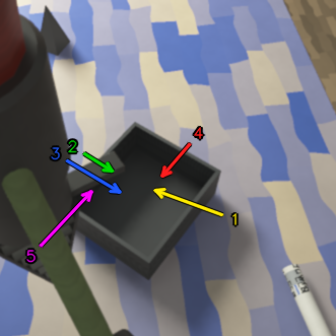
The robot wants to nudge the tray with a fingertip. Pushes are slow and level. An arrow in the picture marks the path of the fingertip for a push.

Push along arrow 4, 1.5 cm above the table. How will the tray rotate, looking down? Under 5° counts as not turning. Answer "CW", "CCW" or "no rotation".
no rotation
